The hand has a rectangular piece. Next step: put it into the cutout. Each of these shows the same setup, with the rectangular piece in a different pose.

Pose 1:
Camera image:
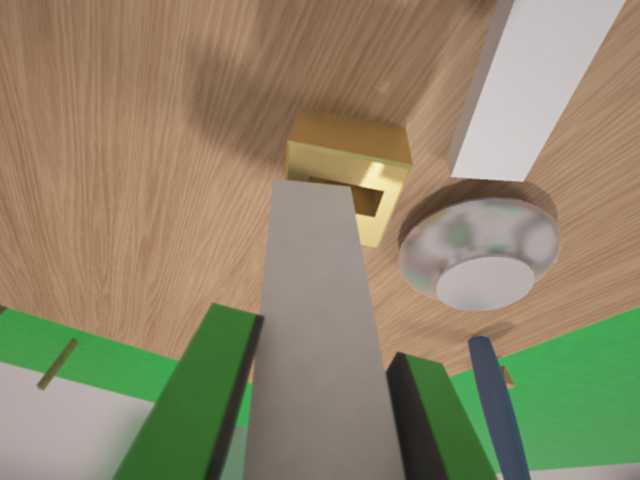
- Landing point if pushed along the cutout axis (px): (311, 192)
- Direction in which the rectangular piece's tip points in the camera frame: [-0.05, -0.74, 0.68]

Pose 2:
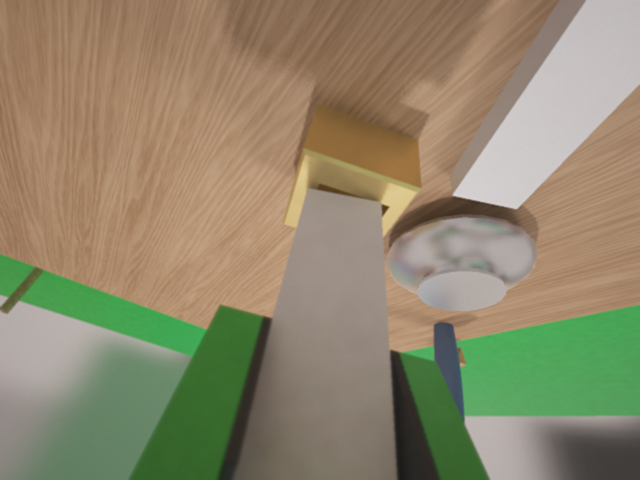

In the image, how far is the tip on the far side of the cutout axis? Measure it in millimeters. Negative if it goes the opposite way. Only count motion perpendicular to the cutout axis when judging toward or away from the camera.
0
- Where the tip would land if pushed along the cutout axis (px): (341, 204)
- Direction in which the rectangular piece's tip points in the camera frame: [0.12, -0.68, 0.73]

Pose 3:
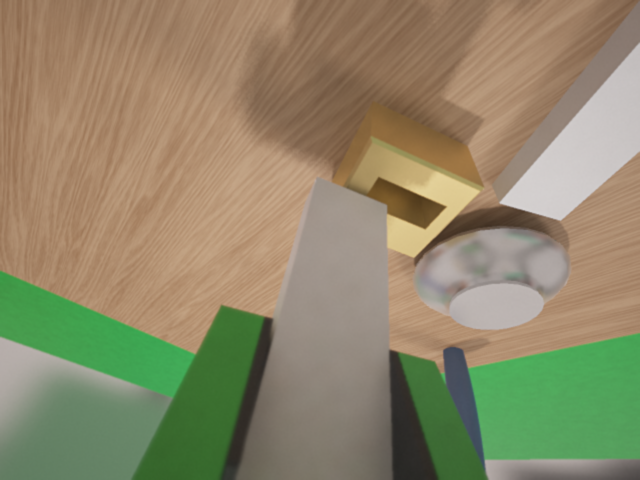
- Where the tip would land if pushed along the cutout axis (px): (345, 201)
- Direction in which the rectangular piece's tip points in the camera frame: [0.14, -0.71, 0.69]

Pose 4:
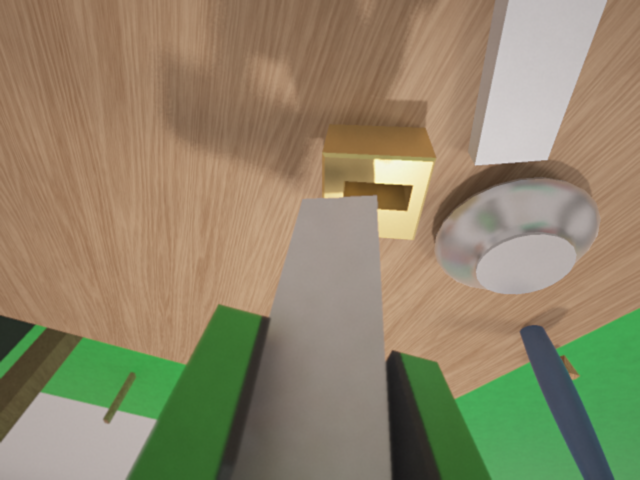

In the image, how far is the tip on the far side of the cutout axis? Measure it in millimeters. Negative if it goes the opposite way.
-3
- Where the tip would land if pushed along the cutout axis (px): (342, 190)
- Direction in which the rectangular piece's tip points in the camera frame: [0.11, -0.66, 0.74]

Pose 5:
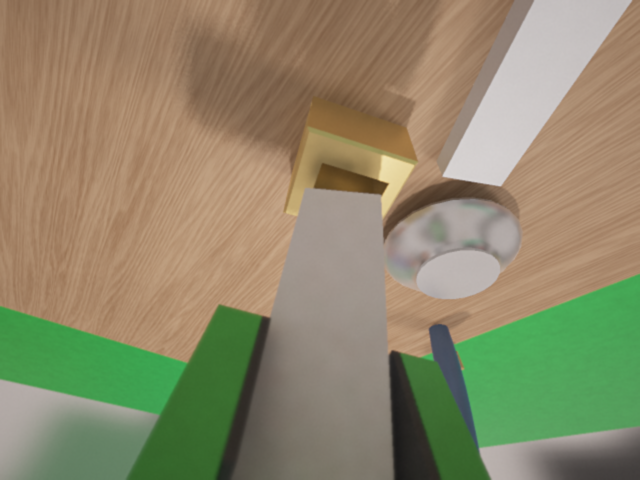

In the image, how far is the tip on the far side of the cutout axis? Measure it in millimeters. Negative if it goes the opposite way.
1
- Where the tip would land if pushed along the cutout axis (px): (341, 187)
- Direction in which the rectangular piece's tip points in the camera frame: [0.12, -0.70, 0.71]

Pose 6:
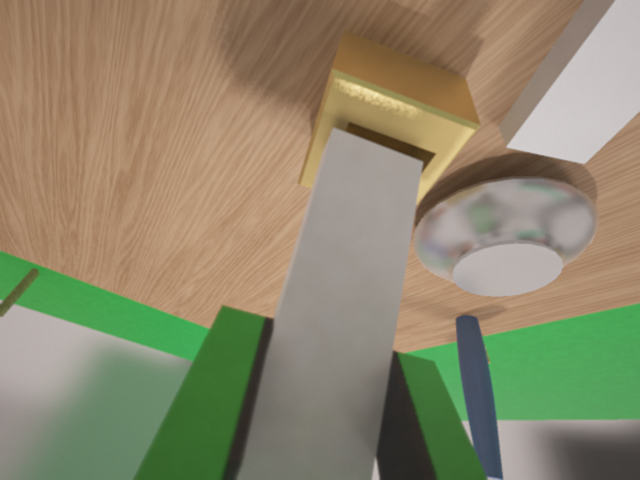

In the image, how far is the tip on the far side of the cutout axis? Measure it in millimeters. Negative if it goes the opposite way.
-2
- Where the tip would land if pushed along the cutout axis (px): (370, 151)
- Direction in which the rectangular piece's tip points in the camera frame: [0.25, -0.91, 0.33]

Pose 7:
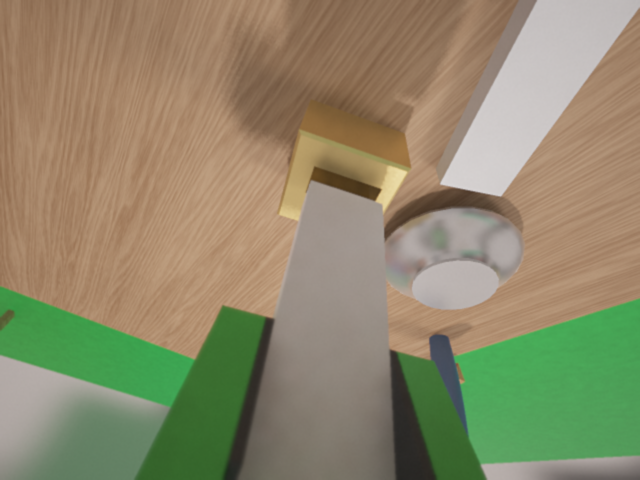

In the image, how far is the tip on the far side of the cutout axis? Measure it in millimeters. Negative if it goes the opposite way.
0
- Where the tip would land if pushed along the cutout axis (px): (342, 191)
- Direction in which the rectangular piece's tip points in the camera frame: [0.12, -0.70, 0.71]

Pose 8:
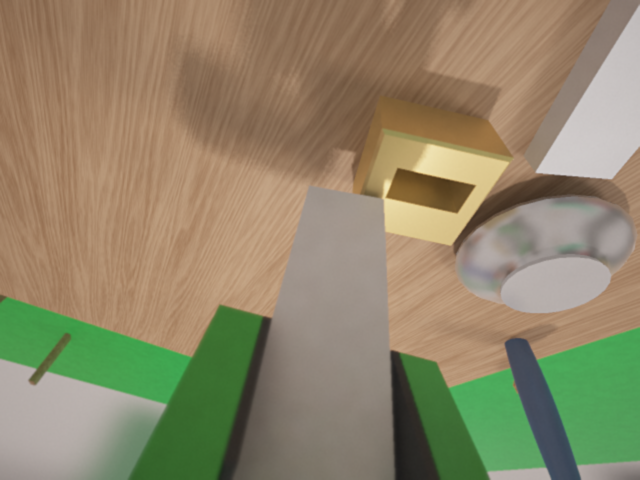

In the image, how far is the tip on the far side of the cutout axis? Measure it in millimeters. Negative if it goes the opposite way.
2
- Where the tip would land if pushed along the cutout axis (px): (343, 202)
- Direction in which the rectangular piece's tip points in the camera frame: [0.13, -0.69, 0.71]
